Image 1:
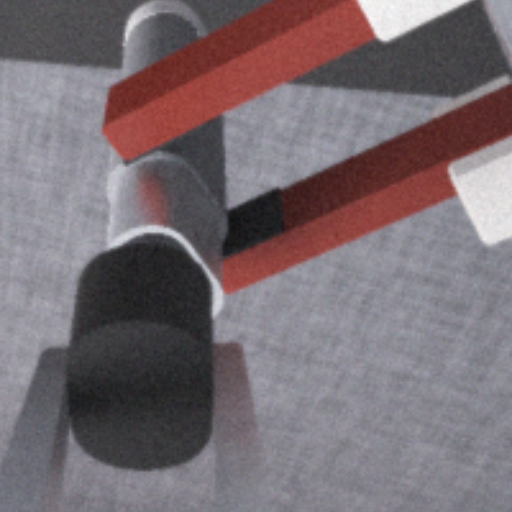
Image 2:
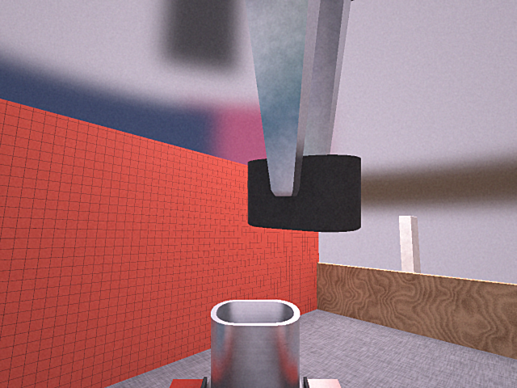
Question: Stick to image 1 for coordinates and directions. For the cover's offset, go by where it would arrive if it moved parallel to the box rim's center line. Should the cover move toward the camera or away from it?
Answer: away
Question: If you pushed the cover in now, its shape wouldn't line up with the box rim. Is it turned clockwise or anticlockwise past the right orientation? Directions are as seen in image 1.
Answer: It's turned clockwise past it.
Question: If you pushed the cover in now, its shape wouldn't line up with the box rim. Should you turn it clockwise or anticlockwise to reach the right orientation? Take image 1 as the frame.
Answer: Turn it anticlockwise.
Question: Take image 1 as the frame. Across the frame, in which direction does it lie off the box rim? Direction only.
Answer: left
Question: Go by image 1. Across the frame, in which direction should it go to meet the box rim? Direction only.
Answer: right
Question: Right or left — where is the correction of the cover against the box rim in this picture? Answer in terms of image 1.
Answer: Right
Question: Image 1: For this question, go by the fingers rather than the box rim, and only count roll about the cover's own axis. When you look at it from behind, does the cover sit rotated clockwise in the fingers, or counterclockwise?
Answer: clockwise
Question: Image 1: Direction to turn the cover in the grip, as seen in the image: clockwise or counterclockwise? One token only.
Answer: counterclockwise
